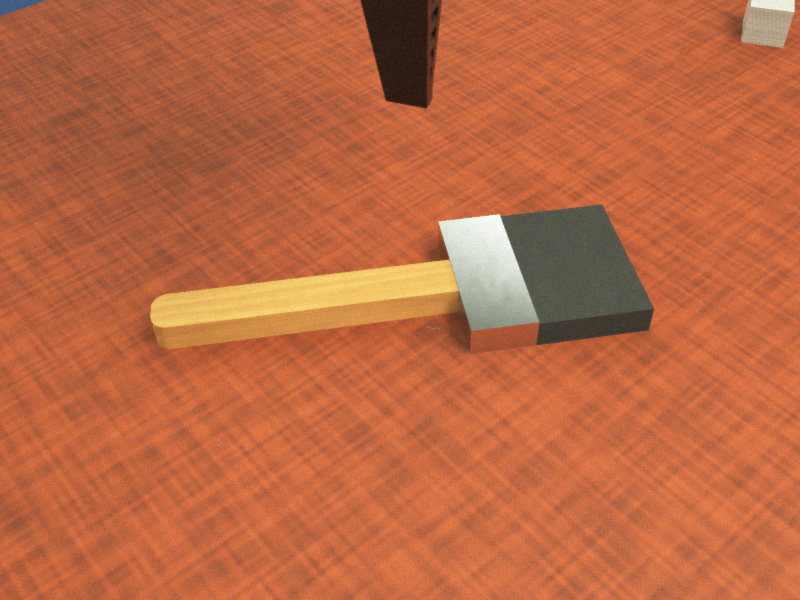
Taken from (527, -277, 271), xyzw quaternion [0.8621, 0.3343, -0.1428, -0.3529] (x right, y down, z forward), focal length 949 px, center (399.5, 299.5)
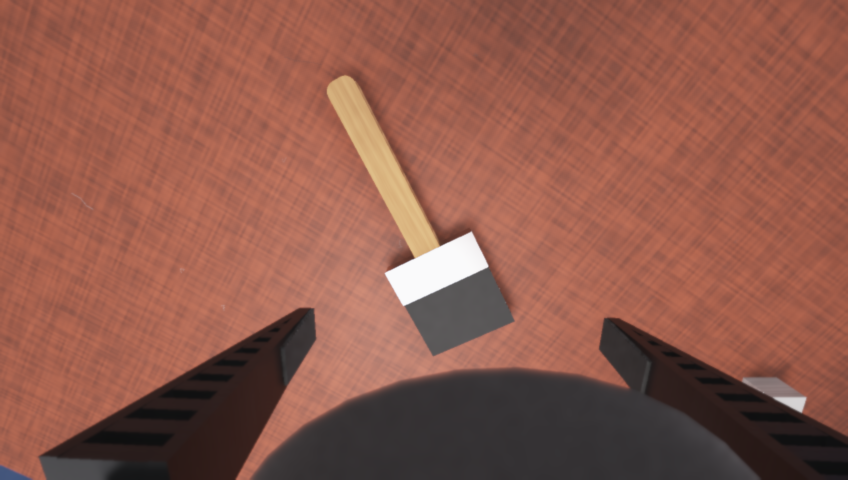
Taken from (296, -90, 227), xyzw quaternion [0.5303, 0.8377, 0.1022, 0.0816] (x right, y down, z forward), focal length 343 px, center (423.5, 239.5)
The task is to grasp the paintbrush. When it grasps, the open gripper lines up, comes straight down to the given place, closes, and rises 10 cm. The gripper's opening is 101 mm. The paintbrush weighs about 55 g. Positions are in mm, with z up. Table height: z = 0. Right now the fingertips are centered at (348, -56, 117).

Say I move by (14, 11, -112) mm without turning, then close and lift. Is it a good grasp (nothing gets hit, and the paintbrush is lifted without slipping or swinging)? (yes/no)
yes

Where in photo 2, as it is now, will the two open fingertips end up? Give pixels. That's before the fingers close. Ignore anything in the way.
(378, 266) and (526, 270)

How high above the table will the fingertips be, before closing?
5 mm

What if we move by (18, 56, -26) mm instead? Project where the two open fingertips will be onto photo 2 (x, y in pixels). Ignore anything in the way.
(436, 375) and (659, 383)

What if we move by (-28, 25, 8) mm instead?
(410, 297) and (731, 308)
